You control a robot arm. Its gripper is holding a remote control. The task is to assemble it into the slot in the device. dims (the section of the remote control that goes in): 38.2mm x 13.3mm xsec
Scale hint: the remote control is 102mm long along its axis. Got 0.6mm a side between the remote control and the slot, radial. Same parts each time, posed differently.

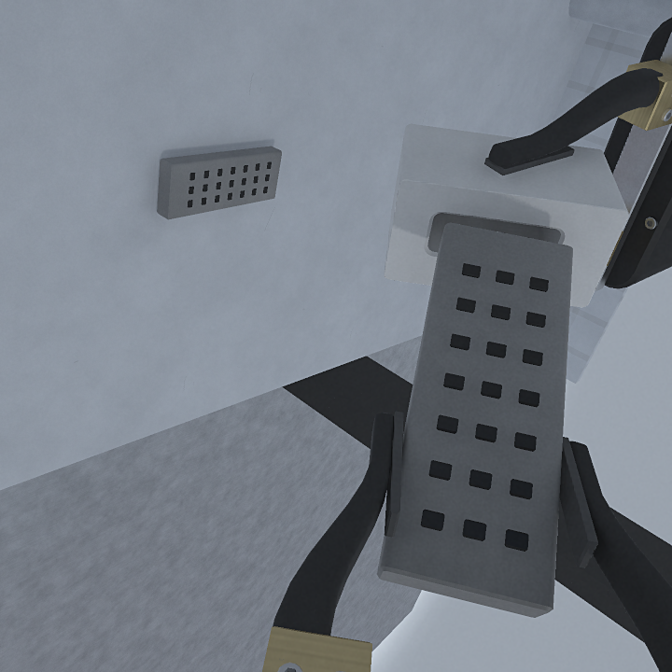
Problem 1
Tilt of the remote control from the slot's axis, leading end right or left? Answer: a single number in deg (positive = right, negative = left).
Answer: 10
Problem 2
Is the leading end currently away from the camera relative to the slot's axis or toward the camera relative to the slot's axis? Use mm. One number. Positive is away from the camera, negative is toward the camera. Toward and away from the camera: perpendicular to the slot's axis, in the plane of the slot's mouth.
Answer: -1.2
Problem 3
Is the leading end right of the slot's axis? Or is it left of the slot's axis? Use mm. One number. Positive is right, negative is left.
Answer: 3.3

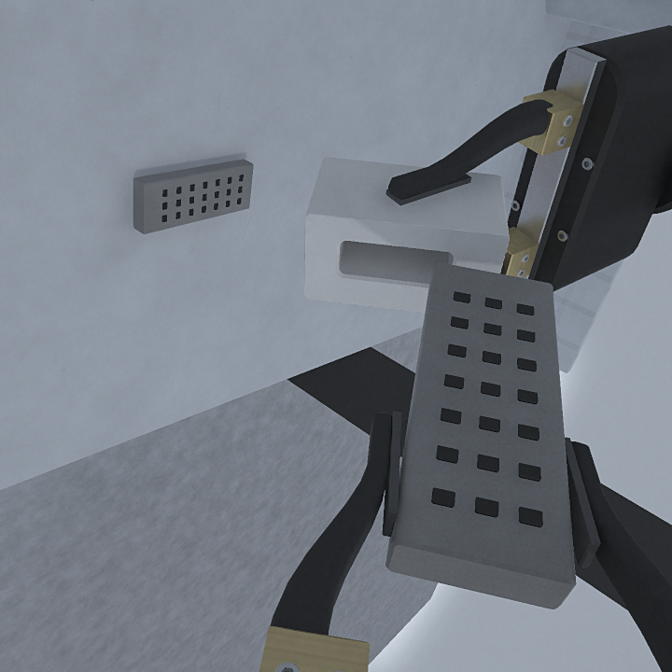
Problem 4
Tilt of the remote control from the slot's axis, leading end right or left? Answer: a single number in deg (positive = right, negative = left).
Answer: 4
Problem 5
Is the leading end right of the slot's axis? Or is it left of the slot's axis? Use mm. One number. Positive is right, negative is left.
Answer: 31.7

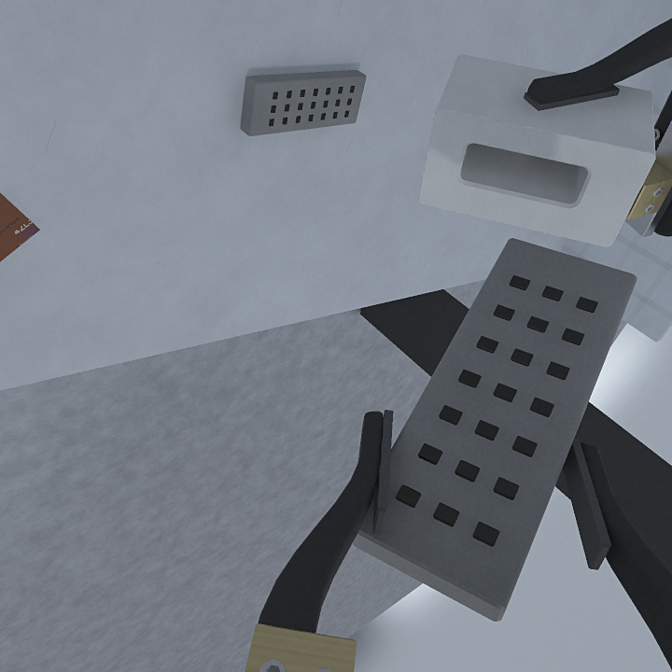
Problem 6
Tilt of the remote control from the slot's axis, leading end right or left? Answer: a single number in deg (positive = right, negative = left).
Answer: 14
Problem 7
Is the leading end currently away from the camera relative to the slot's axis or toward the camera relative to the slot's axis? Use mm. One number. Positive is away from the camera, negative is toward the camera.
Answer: 11.4
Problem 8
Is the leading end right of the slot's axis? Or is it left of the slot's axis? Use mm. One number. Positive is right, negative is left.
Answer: 17.9

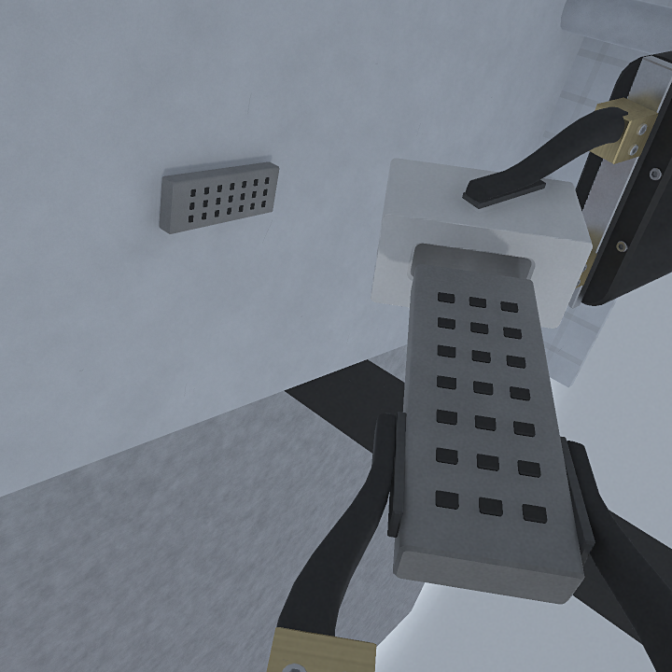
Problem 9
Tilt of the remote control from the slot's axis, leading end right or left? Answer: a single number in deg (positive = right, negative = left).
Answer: 0
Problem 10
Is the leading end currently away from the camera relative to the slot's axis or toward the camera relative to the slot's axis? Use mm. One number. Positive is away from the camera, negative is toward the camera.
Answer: 0.0
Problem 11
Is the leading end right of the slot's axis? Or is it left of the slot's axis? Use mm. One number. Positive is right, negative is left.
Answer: 0.0

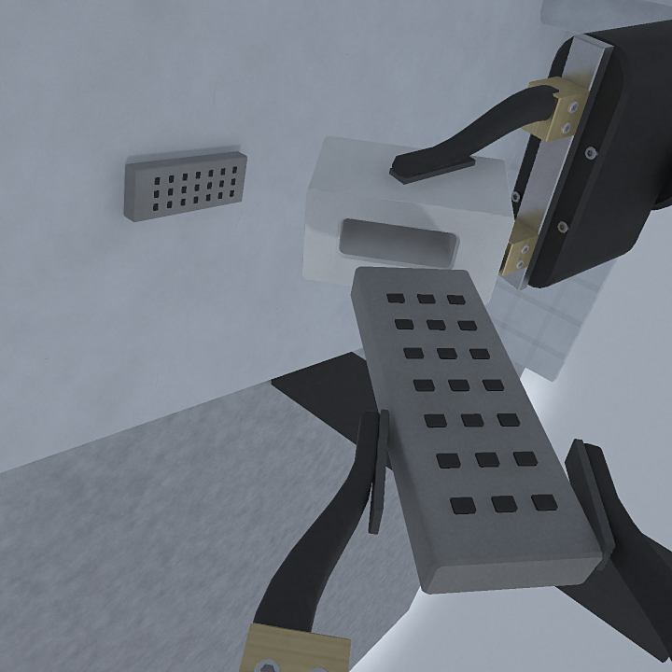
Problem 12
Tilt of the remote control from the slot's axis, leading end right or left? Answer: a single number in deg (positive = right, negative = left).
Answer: -15
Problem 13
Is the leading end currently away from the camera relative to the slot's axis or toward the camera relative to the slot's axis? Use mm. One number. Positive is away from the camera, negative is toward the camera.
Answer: 4.8
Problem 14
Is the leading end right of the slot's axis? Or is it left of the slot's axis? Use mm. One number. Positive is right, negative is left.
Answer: 5.3

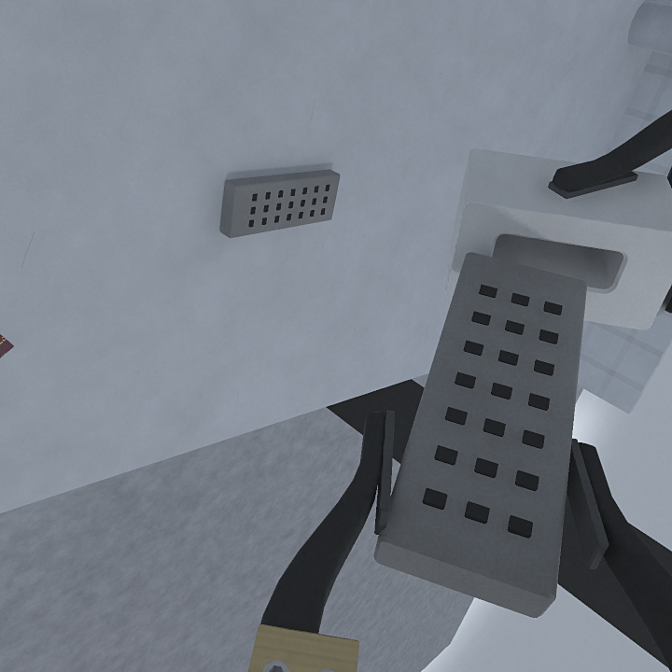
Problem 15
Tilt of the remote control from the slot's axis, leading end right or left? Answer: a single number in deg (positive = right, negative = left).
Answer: 9
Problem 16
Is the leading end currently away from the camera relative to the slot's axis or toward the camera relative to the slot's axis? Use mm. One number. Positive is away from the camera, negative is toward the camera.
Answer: 1.6
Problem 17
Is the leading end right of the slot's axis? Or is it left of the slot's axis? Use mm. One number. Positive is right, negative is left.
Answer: -10.6

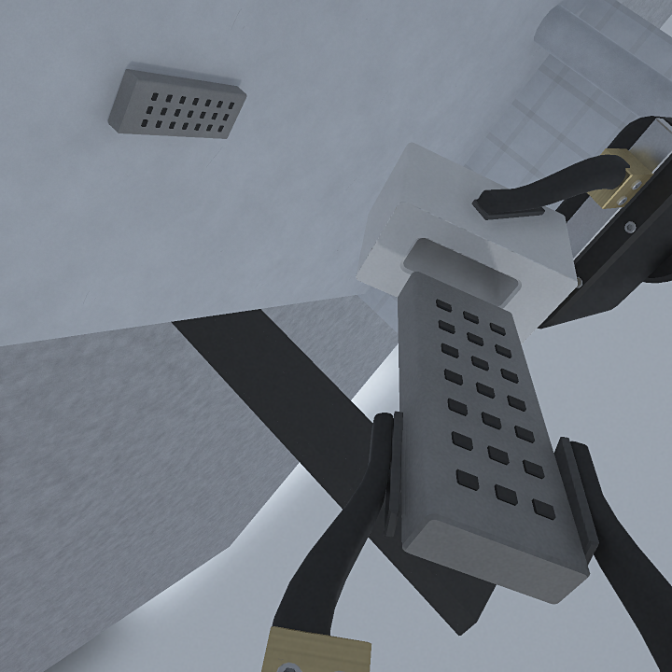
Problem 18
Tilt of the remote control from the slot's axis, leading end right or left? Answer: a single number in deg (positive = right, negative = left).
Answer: -6
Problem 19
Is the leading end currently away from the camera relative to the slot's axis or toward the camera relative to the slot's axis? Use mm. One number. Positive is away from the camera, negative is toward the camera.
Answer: 3.7
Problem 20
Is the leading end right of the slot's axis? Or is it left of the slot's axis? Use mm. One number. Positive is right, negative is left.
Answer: -1.8

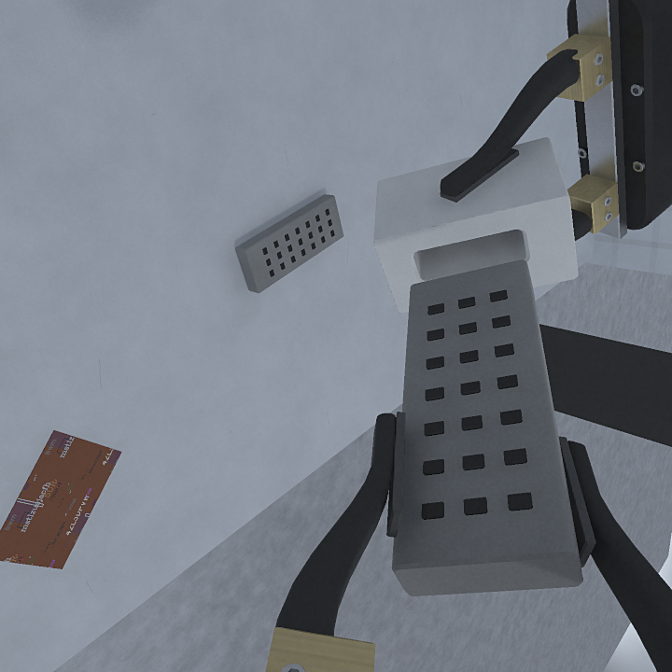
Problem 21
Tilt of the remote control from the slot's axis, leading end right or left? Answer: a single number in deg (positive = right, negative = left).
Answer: 2
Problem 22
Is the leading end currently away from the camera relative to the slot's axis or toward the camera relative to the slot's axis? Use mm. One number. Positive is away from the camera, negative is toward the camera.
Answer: -7.1
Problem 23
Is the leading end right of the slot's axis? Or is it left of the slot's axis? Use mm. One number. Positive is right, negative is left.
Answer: -0.8
